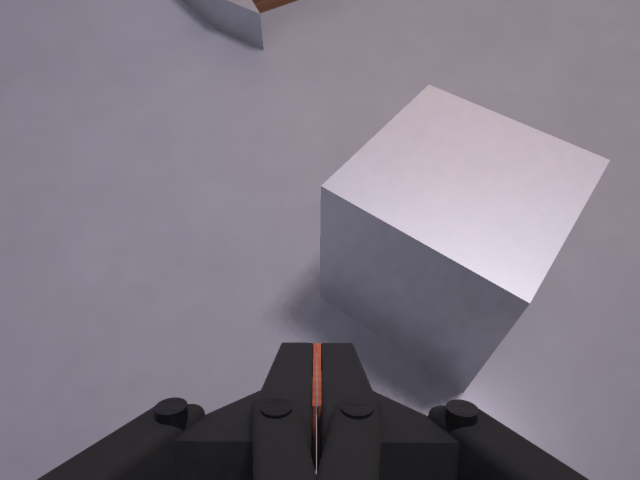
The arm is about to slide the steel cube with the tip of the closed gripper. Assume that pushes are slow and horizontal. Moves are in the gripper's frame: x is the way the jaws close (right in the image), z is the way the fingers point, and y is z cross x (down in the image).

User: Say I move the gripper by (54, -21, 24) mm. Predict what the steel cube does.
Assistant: It slides, and turns counterclockwise by about 40° (seen from above).
